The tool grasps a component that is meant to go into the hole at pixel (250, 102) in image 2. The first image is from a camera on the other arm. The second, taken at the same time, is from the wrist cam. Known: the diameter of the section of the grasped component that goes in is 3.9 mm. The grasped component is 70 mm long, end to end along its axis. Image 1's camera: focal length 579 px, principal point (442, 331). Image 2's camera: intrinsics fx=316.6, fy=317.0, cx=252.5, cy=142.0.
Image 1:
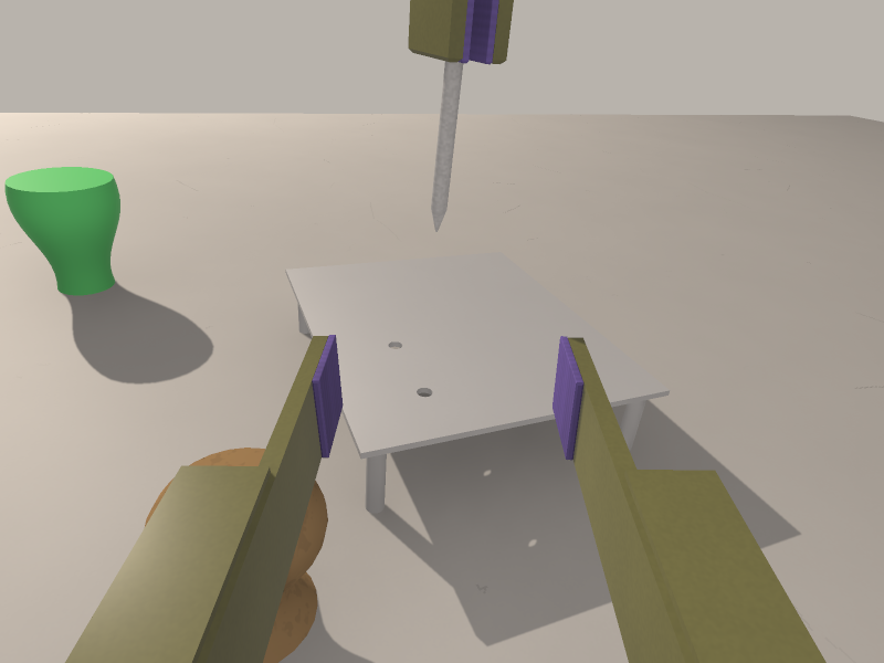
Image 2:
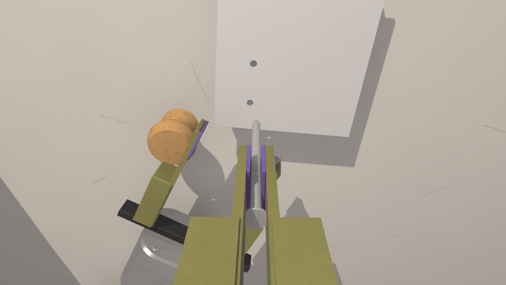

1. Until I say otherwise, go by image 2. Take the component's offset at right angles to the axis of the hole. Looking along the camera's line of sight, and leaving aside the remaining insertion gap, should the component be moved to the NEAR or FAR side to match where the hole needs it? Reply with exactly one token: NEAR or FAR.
FAR
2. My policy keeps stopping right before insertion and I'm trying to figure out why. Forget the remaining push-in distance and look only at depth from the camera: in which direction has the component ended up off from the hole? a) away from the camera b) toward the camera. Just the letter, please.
b
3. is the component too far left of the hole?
no
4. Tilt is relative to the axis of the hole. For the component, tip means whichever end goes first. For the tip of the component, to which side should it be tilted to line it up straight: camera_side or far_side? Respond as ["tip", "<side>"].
["tip", "far_side"]
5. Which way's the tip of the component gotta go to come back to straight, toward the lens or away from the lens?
Away
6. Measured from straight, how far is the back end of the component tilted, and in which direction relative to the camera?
3°, away from the camera
